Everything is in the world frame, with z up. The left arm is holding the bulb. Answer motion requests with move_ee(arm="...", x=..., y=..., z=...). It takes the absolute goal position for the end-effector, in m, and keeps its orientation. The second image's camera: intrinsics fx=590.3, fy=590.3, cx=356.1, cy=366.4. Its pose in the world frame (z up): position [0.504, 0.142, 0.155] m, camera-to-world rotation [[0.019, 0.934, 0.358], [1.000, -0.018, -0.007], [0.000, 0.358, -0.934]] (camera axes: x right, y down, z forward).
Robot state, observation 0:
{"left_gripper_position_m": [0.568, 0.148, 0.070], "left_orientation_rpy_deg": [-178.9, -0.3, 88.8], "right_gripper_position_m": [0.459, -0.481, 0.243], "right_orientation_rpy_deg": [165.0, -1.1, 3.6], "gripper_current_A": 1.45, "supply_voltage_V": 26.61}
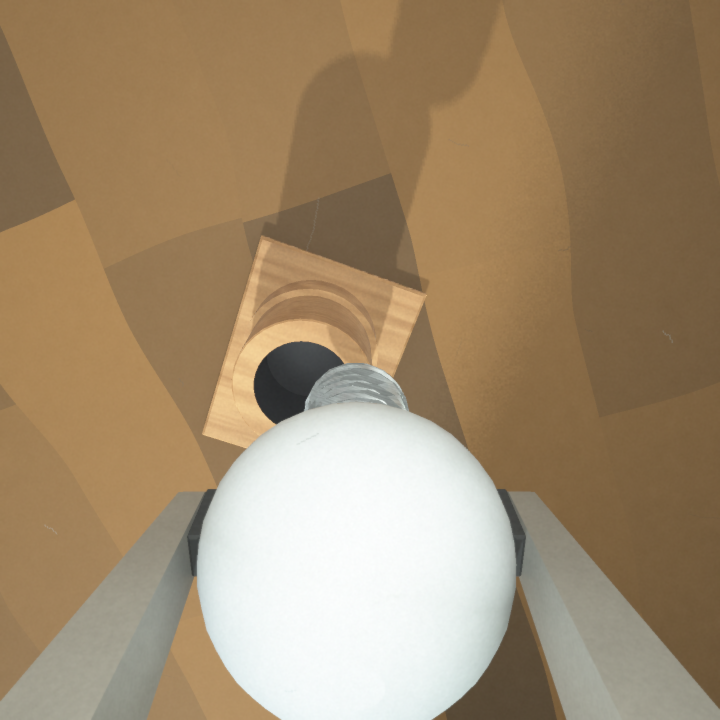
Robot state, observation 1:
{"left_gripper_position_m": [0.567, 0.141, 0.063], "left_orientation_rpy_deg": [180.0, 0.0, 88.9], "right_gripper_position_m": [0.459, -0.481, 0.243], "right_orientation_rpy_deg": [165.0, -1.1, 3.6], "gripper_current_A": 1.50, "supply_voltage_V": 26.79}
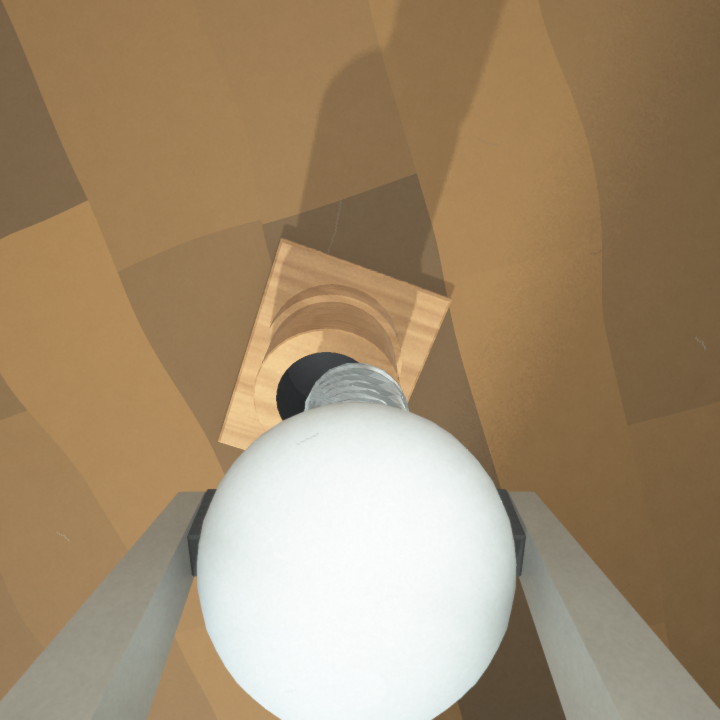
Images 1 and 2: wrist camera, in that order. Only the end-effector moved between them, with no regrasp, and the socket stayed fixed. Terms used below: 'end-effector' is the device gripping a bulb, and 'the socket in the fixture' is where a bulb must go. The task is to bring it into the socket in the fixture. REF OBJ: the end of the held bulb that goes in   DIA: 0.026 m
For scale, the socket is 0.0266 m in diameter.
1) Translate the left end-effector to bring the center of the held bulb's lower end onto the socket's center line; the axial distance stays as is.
move_ee(arm="left", x=0.567, y=0.133, z=0.063)
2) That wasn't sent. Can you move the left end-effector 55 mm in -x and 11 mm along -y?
move_ee(arm="left", x=0.512, y=0.130, z=0.063)
